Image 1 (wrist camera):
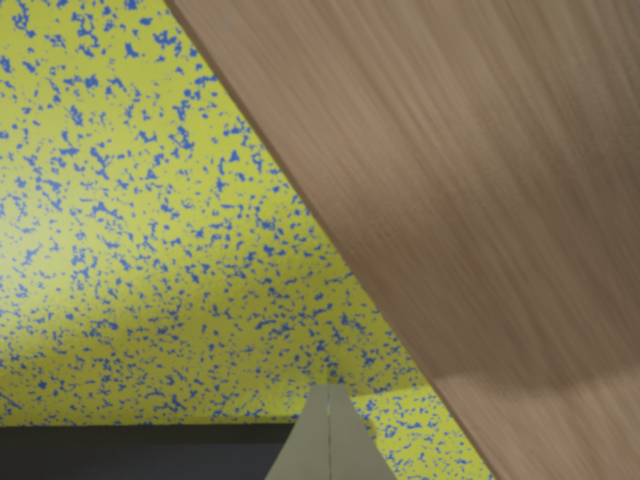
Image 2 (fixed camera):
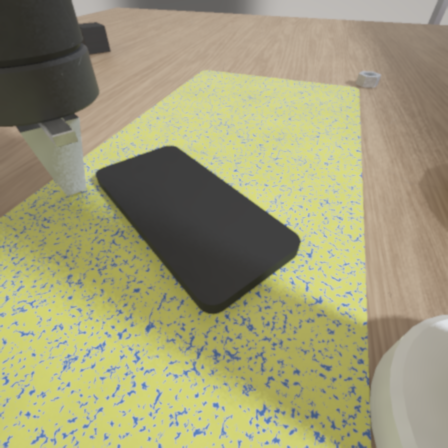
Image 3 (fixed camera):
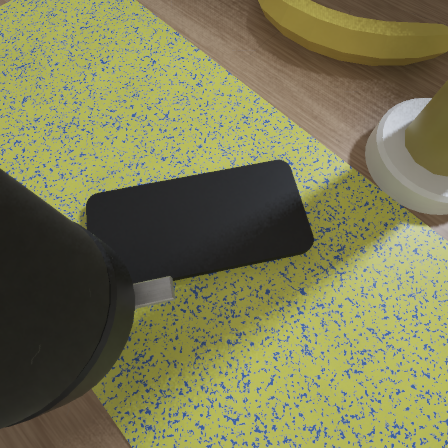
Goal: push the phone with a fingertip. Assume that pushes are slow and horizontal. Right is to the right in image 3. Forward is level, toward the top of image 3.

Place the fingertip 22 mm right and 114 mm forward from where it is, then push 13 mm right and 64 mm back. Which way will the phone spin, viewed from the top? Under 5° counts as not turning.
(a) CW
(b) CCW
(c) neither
b
